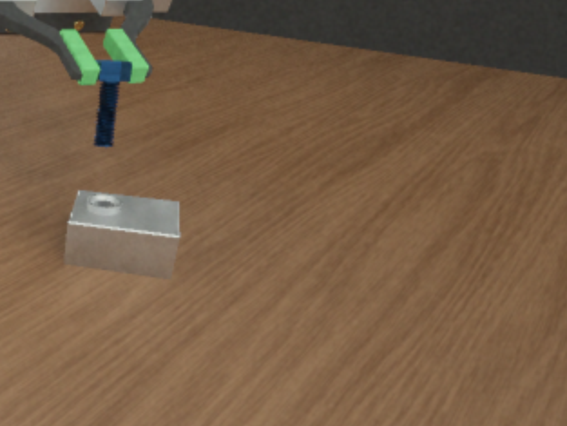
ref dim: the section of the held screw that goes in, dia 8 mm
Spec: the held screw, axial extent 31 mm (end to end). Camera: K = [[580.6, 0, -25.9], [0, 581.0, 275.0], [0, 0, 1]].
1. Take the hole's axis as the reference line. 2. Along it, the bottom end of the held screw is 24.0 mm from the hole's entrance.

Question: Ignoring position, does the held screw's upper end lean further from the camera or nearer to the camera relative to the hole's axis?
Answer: further

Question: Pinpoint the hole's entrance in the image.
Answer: (104, 200)

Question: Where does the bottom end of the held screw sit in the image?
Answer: (103, 145)

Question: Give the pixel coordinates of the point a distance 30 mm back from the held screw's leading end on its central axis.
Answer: (112, 63)

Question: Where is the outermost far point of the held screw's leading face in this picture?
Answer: (103, 144)

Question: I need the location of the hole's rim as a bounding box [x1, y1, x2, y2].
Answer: [94, 196, 114, 205]

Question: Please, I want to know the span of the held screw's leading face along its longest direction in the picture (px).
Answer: 20 px

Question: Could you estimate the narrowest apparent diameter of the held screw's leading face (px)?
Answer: 3 px

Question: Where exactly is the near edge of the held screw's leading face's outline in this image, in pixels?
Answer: (102, 147)

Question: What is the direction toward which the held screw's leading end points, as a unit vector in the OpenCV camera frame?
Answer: [-0.03, 0.93, 0.37]

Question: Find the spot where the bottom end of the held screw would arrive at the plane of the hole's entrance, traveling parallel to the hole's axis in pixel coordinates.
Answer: (96, 201)

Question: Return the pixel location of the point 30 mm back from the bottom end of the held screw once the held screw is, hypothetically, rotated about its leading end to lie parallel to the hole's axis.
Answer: (113, 65)

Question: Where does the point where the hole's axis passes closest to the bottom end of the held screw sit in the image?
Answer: (111, 144)
